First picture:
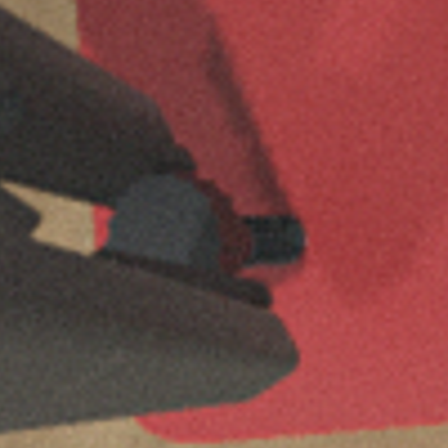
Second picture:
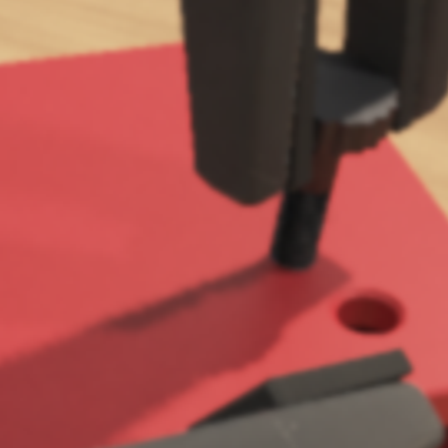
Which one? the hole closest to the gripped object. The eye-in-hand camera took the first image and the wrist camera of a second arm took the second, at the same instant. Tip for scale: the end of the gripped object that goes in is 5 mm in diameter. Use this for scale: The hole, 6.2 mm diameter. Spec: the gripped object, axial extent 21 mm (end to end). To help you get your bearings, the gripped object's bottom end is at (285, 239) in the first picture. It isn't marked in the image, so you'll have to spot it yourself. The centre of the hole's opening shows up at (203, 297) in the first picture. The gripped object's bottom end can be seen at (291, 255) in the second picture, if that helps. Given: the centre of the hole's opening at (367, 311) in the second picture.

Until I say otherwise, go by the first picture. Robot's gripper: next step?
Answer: Tilt the gripped object's tail end 5.5 deg up in the image and 4.7 deg closer to the camera, pivoting on its leading end. Shift the gripped object 6.4 mm down in the image and 8.0 mm farther from the camera. Then slide it straight in.

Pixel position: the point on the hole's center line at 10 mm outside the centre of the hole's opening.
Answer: (154, 292)

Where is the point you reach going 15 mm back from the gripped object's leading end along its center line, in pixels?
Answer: (199, 242)

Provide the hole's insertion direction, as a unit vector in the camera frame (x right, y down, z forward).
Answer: [0.52, 0.01, 0.86]

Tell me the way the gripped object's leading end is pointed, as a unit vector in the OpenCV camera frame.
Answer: [0.59, -0.08, 0.80]

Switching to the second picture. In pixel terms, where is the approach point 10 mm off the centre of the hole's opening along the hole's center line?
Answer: (378, 225)

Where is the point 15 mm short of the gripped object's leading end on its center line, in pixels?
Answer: (320, 136)

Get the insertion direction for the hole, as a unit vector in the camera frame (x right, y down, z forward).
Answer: [0.00, 0.84, 0.55]

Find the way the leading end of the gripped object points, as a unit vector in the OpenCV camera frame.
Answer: [-0.10, 0.78, 0.61]

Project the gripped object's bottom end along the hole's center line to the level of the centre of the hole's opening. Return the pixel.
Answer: (291, 259)

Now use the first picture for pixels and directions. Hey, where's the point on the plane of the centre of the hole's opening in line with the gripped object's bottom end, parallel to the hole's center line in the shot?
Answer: (287, 240)

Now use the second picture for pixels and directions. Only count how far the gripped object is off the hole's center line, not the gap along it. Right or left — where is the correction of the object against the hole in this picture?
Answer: Right

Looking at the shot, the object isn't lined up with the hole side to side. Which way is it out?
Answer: Left
